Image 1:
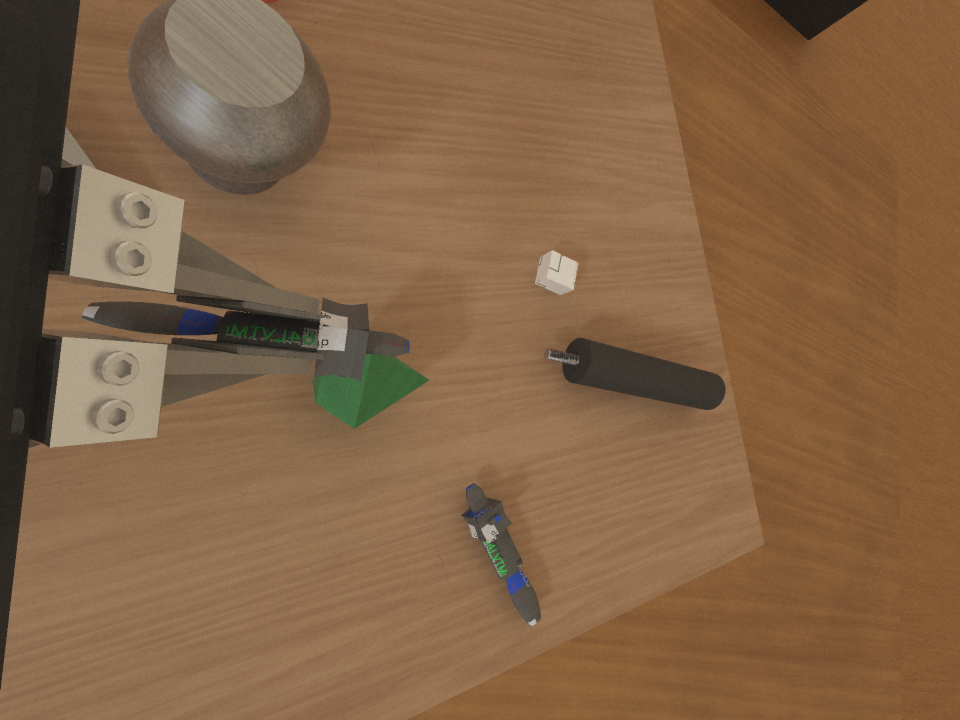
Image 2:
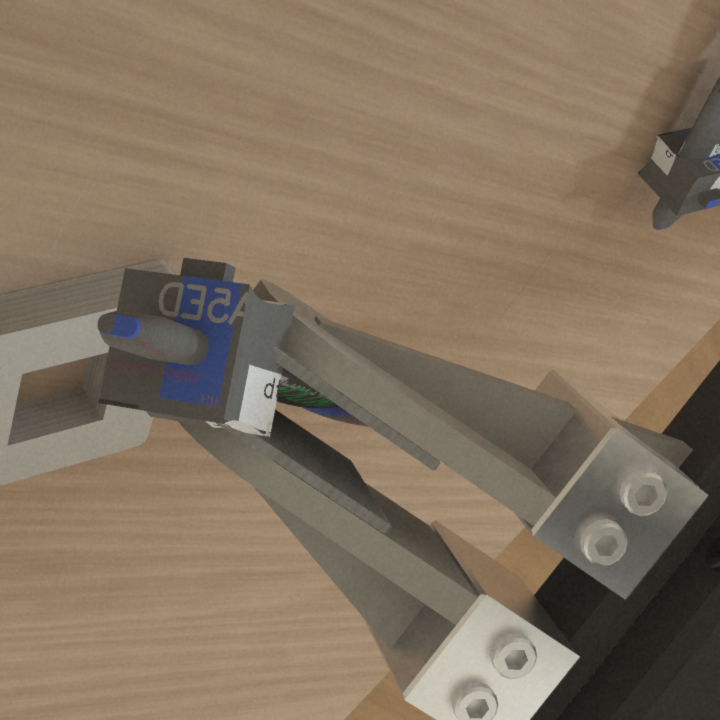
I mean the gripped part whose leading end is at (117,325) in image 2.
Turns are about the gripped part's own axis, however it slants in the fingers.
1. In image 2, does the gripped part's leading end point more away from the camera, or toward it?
Toward
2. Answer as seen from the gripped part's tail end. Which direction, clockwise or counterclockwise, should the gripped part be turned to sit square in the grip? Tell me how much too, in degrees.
Counterclockwise, 29 degrees
